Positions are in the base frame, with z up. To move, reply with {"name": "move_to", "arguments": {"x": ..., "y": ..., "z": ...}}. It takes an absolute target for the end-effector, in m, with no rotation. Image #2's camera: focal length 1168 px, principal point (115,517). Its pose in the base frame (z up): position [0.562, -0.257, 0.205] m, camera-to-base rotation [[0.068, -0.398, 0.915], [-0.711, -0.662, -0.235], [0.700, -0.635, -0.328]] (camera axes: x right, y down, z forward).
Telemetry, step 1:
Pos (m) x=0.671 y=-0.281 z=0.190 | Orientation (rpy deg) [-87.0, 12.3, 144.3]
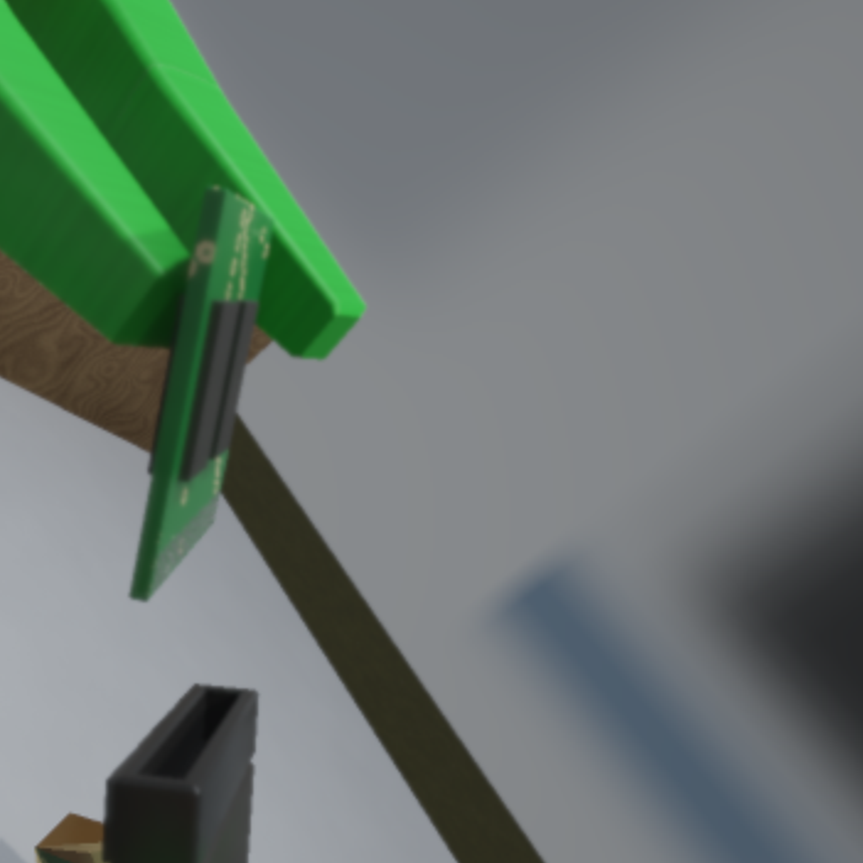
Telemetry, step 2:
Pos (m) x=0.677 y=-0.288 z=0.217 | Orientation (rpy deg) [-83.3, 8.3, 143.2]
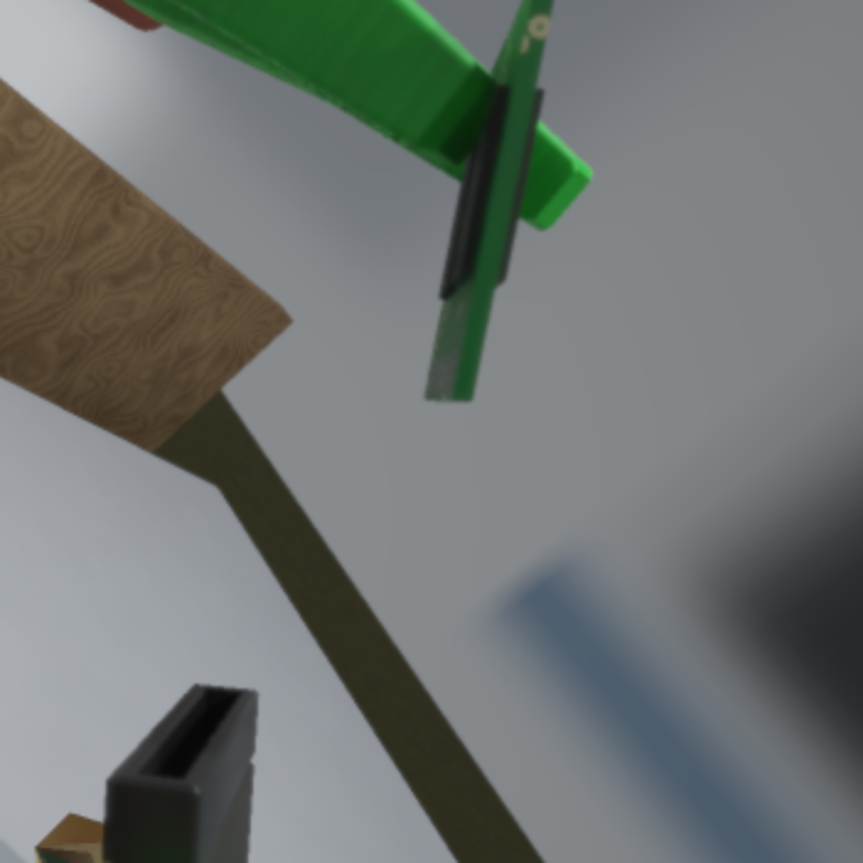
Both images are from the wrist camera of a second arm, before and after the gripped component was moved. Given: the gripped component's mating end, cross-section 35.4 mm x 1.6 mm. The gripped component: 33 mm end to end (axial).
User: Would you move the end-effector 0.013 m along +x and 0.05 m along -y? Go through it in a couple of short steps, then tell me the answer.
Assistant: Now at x=0.677 y=-0.288 z=0.217
Move by x=0.013 y=-0.050 z=0.000
x: 0.677 + 0.013 = 0.690
y: -0.288 - 0.050 = -0.338
z: 0.217 + 0.000 = 0.217
=> {"name": "move_to", "arguments": {"x": 0.690, "y": -0.338, "z": 0.217}}
